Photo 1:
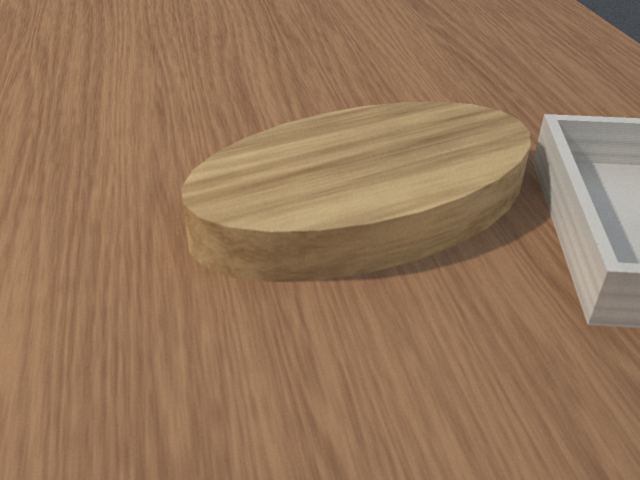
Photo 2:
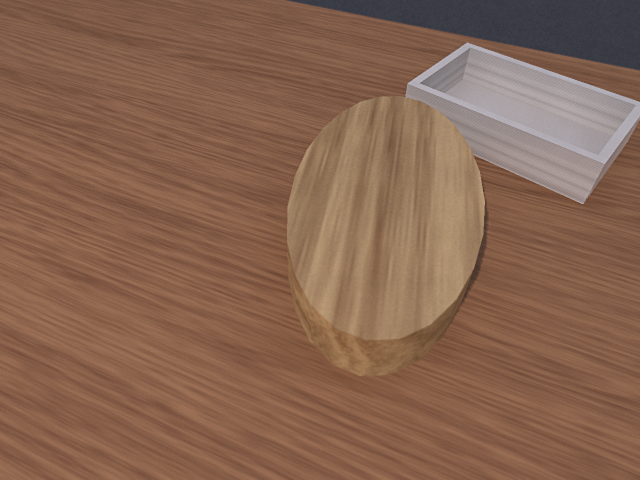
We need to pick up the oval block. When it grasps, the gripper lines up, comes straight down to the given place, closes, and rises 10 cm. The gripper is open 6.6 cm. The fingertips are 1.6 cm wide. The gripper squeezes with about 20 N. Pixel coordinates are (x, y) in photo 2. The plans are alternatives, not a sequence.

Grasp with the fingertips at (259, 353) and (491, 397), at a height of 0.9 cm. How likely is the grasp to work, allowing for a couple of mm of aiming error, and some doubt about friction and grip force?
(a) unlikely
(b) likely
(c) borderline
a

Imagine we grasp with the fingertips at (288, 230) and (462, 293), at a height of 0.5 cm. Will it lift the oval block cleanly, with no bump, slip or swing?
No.

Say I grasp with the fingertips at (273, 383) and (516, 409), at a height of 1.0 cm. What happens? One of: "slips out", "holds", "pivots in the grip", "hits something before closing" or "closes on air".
closes on air

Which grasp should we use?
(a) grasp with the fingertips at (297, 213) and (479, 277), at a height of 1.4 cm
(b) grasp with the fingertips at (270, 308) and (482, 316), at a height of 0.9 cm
(b)
